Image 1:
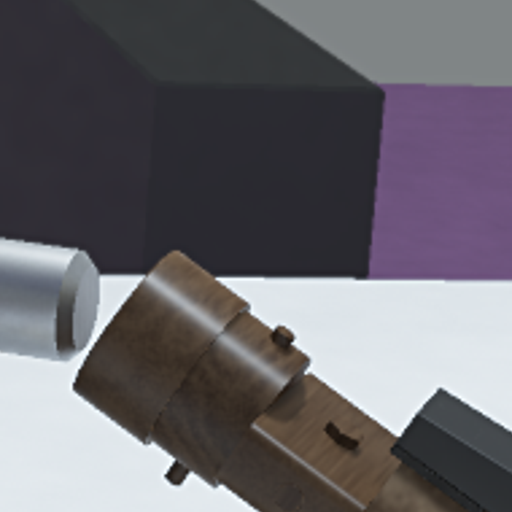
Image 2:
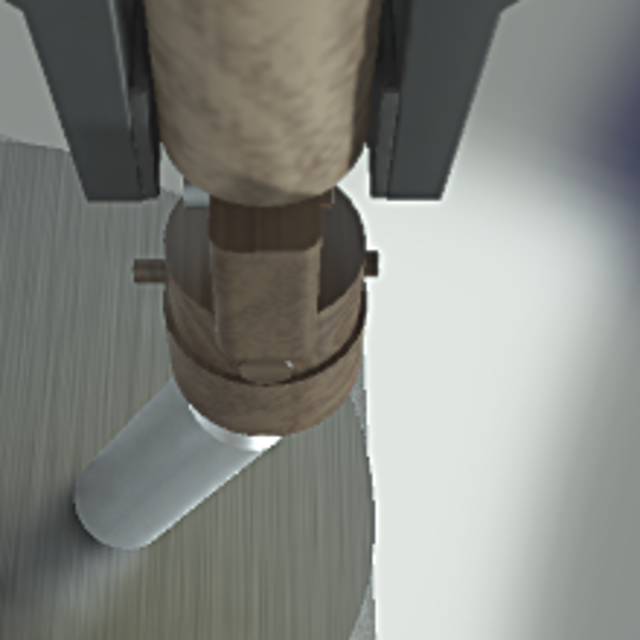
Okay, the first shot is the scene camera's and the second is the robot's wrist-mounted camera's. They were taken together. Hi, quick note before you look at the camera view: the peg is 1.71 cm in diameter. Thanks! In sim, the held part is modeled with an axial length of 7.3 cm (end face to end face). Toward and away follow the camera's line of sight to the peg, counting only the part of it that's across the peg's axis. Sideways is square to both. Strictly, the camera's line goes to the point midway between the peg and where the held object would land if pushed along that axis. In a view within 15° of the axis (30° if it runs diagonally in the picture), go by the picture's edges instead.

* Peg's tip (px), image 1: [86, 308]
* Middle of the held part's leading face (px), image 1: [124, 320]
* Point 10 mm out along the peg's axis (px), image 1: [150, 318]
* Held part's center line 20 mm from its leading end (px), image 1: [232, 400]
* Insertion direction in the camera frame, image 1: [-0.94, -0.13, 0.31]
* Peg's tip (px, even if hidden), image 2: [245, 388]
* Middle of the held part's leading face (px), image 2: [266, 354]
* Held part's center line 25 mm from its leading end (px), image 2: [265, 243]
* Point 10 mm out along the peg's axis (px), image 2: [279, 357]
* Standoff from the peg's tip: 6.7 mm
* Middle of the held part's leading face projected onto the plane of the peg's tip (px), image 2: [243, 375]
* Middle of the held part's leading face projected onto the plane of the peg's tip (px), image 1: [81, 313]
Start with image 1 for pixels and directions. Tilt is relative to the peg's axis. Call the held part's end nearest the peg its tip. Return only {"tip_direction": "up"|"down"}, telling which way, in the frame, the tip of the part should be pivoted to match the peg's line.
{"tip_direction": "down"}
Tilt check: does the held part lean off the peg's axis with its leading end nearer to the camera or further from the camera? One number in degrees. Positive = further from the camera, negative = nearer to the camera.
-7
